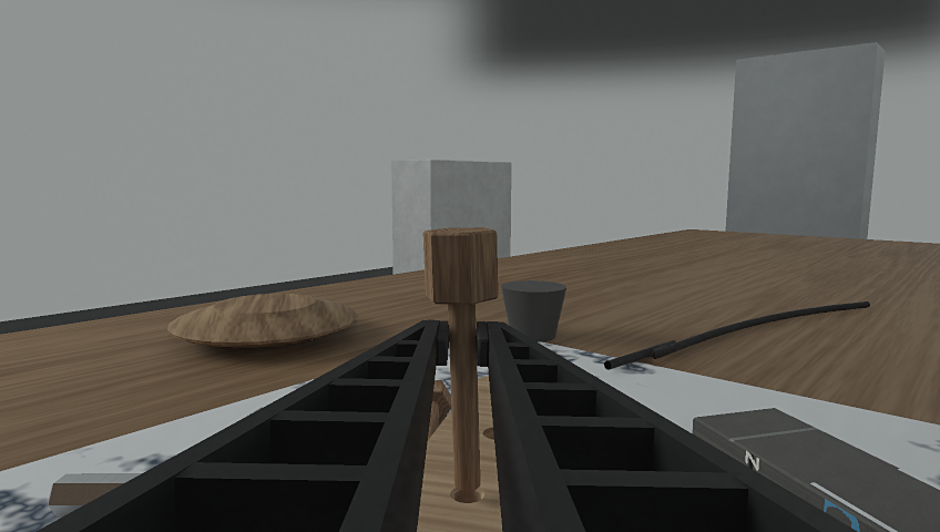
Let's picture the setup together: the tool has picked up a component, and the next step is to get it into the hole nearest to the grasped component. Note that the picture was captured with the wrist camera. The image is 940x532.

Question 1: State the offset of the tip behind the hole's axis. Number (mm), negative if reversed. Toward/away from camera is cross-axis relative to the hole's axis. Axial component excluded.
-1.7
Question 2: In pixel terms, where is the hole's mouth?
[467, 494]
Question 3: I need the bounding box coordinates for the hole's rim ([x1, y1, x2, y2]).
[453, 487, 481, 501]
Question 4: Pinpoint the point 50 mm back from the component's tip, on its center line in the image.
[460, 281]
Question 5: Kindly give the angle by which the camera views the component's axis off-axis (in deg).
61.7°
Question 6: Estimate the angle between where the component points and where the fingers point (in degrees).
90.1°
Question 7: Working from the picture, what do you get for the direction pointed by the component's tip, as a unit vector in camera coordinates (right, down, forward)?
[0.03, 0.99, 0.14]
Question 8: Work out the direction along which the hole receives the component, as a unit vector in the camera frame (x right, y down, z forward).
[0.00, 0.99, 0.14]
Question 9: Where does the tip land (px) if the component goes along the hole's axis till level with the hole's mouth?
[467, 497]
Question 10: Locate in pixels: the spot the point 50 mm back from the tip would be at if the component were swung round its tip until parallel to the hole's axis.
[467, 280]
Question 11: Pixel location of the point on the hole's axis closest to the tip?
[467, 484]
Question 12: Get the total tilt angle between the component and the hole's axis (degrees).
1.8°
